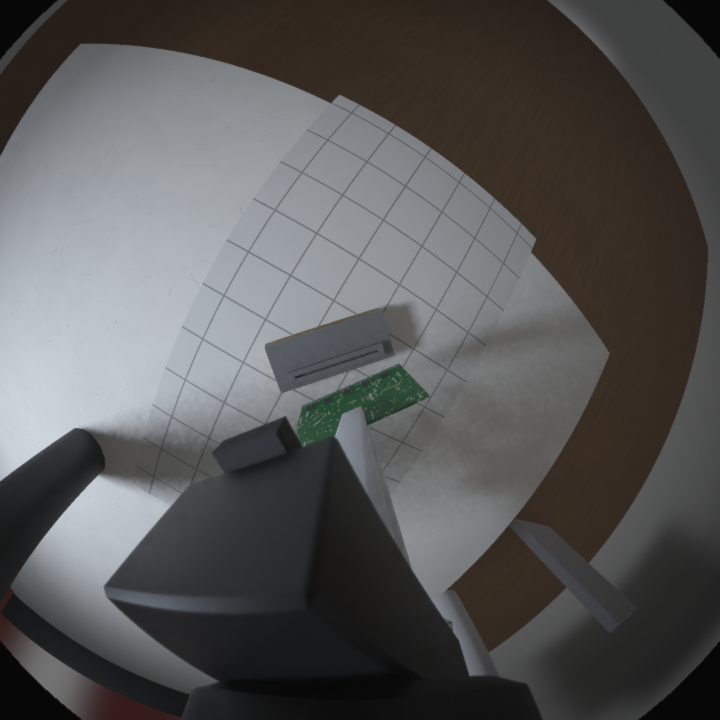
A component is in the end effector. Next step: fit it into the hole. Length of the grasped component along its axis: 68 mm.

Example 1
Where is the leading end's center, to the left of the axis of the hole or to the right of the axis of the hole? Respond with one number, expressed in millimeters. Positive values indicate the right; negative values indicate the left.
4.3

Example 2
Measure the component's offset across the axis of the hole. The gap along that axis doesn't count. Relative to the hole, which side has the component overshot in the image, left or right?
Right

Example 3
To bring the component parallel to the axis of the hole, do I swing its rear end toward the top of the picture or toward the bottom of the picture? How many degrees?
up, 1°

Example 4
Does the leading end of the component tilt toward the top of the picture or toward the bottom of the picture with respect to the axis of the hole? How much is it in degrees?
up, 1°

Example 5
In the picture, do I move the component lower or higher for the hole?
Move it higher in the picture.

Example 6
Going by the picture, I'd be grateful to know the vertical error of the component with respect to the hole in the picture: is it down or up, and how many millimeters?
Down, 6.2 mm

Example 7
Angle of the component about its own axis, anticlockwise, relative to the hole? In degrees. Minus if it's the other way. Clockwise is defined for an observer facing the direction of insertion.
7

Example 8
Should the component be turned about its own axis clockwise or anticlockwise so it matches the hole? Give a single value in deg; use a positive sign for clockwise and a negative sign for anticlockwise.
7

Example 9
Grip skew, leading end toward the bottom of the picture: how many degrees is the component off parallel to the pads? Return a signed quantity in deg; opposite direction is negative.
-5

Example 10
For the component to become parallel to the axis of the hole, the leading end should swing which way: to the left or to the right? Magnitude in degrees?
left, 5°

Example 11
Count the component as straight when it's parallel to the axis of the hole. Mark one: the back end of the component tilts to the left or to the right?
left

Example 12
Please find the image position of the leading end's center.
(350, 385)

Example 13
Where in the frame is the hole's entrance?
(337, 364)

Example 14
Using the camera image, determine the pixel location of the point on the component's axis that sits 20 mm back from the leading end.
(352, 395)

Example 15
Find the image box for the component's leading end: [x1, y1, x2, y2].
[304, 364, 397, 406]

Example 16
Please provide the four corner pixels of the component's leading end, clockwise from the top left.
(304, 404), (396, 364), (397, 366), (305, 406)

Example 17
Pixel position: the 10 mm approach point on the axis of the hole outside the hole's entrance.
(338, 366)

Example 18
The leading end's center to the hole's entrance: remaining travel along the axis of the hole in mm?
Hard to tell from nearly end-on: probably 25 to 51 mm. A look from the side would settle it.

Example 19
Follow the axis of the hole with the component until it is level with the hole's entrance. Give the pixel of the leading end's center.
(342, 370)

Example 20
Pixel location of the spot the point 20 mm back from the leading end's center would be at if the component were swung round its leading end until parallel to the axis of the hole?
(355, 394)
